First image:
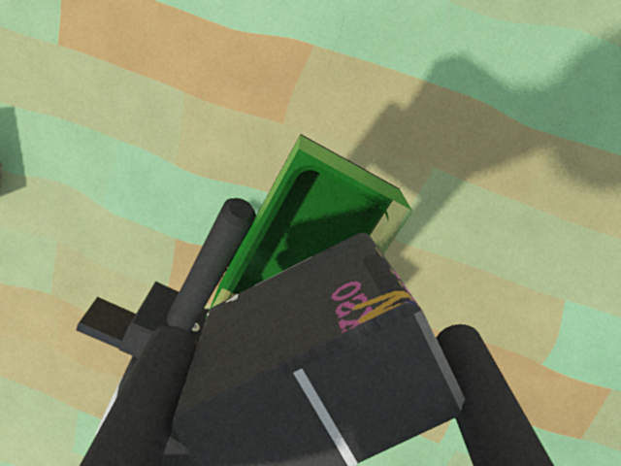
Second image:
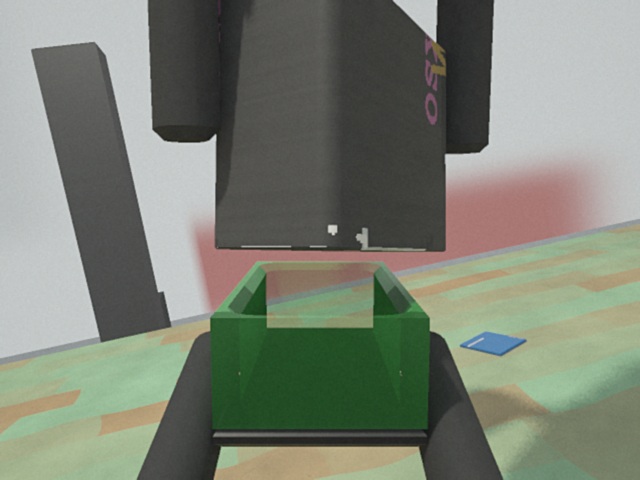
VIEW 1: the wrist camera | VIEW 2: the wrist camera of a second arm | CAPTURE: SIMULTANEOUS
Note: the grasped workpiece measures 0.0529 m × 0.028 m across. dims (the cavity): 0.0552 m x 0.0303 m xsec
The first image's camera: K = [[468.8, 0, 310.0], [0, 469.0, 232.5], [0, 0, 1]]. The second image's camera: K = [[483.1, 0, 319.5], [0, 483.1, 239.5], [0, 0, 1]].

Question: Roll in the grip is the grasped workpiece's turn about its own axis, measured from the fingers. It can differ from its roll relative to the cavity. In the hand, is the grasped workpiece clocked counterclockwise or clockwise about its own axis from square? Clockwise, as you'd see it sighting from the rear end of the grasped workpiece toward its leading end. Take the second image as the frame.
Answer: counterclockwise
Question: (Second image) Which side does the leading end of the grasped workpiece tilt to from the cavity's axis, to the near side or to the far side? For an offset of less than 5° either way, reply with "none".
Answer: near side
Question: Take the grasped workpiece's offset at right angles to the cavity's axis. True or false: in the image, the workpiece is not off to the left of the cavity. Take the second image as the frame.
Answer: True
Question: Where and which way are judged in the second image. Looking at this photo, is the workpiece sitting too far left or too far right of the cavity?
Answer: It's sitting too far right.
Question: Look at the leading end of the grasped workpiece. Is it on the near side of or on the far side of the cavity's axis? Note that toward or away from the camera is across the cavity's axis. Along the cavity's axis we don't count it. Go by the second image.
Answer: near side
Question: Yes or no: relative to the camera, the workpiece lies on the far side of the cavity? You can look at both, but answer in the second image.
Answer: No
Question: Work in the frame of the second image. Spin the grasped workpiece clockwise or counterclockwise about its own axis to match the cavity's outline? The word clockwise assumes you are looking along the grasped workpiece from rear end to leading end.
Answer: counterclockwise
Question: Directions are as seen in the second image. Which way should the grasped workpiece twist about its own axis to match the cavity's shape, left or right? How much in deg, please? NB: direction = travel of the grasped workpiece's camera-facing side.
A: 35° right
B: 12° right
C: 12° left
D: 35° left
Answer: A
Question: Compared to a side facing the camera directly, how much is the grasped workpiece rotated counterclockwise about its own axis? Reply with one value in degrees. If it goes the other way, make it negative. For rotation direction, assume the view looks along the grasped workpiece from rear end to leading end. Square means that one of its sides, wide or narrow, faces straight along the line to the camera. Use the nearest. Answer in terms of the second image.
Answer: -32
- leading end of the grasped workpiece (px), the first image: (306, 309)
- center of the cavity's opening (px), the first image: (304, 267)
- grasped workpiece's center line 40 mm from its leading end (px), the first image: (317, 389)
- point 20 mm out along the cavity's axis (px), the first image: (302, 301)
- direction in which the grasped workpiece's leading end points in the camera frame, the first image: [-0.07, -0.27, 0.96]
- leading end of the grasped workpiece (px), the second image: (344, 250)
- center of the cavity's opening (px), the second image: (319, 281)
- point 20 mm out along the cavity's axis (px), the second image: (319, 196)
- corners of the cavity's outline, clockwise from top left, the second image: (267, 263), (372, 263), (405, 312), (234, 312)
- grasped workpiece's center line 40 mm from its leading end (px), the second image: (345, 67)
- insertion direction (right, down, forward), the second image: [0.00, 0.99, 0.11]
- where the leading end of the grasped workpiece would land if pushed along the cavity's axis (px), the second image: (344, 289)
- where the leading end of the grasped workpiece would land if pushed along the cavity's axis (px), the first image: (306, 295)
